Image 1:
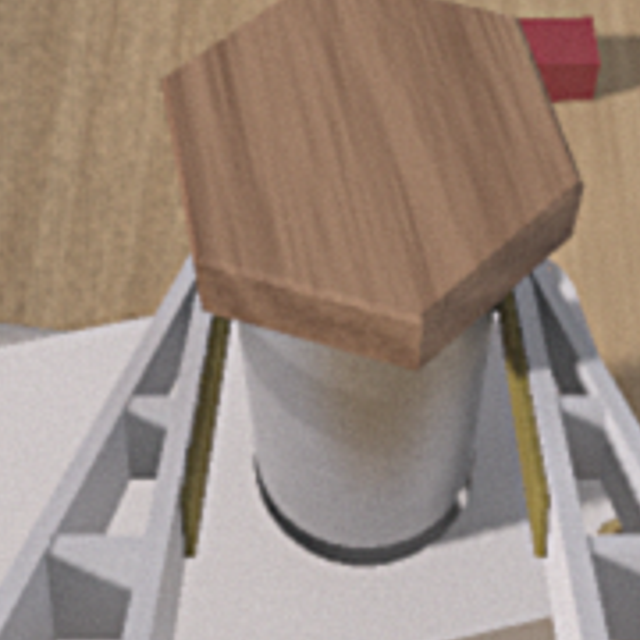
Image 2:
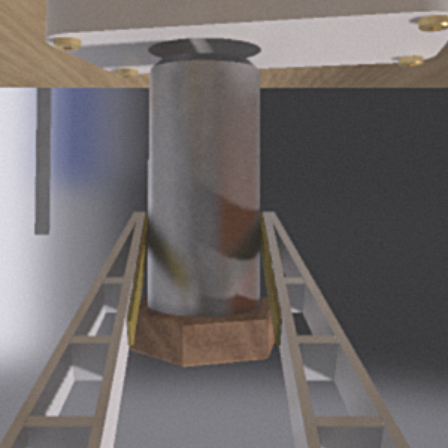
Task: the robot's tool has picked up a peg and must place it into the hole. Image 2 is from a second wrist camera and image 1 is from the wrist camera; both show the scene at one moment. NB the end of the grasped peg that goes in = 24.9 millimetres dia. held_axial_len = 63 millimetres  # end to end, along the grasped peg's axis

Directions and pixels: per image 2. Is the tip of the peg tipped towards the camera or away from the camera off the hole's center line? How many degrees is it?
0.2 degrees away

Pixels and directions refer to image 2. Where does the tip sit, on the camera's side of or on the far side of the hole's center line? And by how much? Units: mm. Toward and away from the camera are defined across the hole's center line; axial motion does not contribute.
0 mm

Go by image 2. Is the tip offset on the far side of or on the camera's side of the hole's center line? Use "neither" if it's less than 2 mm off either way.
neither
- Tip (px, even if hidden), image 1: (364, 446)
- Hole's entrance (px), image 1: (364, 456)
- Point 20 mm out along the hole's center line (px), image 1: (364, 380)
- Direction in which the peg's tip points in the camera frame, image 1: [0.00, 0.62, 0.79]
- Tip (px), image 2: (204, 62)
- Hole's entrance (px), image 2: (204, 51)
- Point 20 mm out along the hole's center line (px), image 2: (204, 138)
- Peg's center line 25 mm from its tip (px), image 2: (204, 172)
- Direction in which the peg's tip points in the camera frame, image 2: [0.00, -1.00, 0.06]
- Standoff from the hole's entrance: 3 mm
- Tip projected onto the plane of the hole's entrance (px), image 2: (204, 51)
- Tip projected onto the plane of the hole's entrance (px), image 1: (364, 455)

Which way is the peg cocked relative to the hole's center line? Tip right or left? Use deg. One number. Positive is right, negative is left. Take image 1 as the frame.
-0.2
